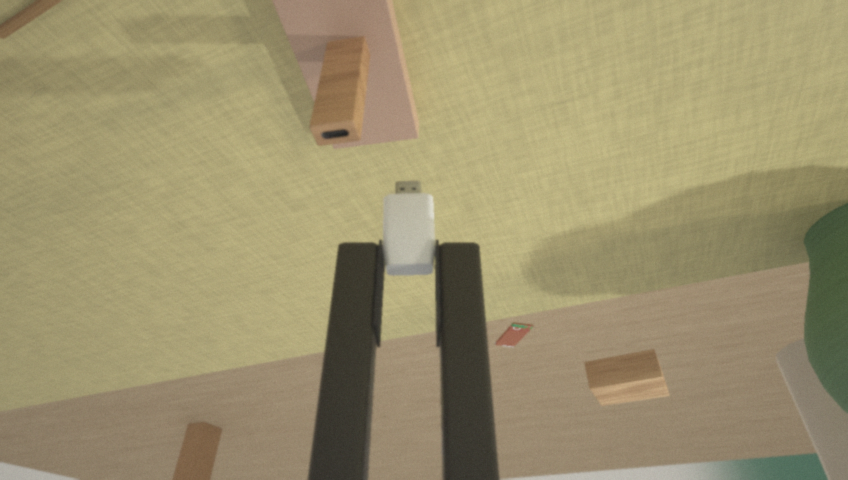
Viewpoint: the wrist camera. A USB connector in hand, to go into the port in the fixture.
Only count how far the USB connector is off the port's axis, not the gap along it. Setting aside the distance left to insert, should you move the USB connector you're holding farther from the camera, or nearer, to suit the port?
Nearer

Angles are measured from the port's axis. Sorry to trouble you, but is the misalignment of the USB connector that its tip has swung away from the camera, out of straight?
No

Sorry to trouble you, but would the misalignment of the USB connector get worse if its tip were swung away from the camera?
No

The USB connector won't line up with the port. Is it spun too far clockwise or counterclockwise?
It's spun 9° too far clockwise.

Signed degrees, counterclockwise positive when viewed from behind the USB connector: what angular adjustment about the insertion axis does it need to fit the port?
+9

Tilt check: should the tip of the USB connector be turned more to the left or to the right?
right

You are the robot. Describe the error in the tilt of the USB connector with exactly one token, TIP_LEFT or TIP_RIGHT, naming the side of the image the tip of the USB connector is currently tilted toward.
TIP_LEFT

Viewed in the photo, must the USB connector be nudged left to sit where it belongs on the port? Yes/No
Yes

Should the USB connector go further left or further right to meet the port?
left

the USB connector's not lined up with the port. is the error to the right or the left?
to the right
